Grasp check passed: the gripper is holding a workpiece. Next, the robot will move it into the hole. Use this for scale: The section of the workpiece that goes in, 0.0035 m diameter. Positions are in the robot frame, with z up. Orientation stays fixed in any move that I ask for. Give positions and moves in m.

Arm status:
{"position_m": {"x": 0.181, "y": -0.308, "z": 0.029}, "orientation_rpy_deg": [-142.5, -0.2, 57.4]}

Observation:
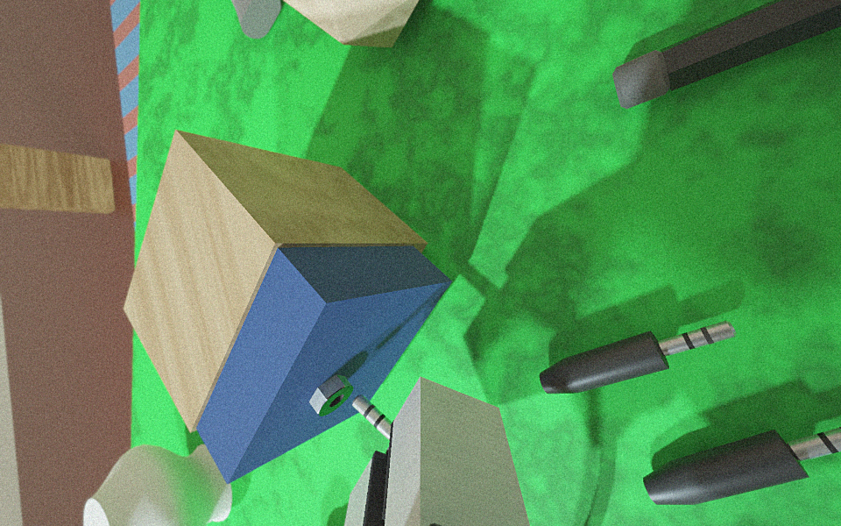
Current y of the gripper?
-0.308 m

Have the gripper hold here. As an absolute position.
{"x": 0.181, "y": -0.308, "z": 0.029}
